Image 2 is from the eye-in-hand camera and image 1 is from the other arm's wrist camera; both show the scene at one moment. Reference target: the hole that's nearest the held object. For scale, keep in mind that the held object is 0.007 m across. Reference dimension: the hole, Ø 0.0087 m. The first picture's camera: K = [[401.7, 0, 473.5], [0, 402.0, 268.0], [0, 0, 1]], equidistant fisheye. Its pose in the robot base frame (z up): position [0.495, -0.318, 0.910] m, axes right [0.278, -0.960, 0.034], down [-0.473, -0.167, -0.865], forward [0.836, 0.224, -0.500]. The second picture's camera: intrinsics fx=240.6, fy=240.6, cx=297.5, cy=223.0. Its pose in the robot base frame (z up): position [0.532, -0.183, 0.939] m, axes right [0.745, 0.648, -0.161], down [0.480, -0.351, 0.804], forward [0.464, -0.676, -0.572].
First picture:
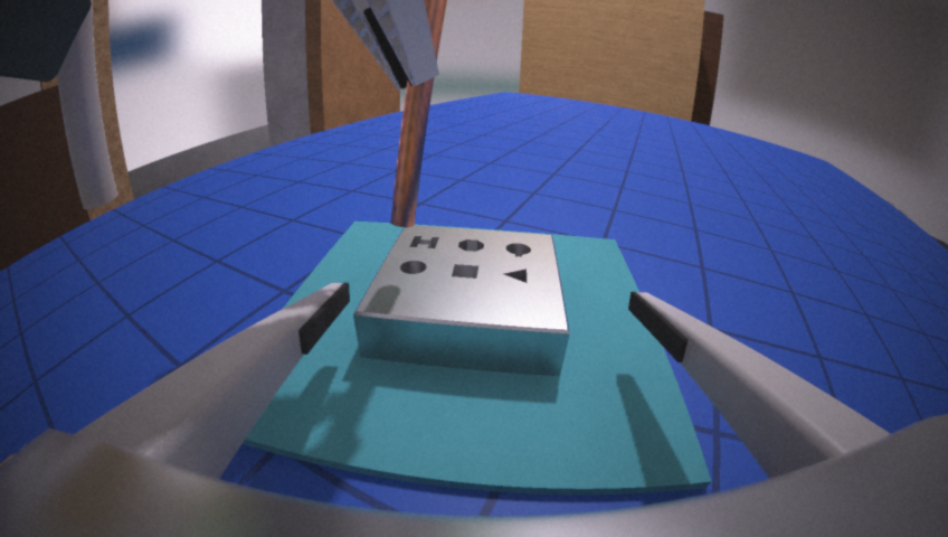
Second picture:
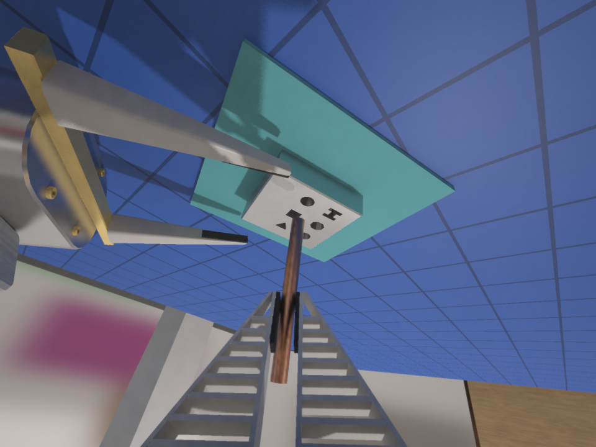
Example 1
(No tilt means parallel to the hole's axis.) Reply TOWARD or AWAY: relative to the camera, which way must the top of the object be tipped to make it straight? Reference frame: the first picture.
TOWARD
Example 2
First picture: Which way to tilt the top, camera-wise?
Toward the camera.
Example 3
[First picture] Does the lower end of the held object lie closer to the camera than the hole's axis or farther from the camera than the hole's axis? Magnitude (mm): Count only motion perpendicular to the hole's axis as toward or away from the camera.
closer, 3.5 mm
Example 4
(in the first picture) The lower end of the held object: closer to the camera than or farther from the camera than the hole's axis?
closer
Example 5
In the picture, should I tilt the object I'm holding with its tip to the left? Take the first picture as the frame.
No
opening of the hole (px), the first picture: (413, 267)
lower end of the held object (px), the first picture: (402, 223)
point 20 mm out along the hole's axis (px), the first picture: (410, 208)
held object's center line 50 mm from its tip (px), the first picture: (425, 49)
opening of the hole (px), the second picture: (307, 201)
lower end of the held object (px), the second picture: (298, 220)
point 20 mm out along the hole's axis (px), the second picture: (302, 229)
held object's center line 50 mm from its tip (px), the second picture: (286, 318)
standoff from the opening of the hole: 16.8 mm
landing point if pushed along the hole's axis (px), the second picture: (302, 197)
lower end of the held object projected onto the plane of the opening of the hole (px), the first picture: (405, 273)
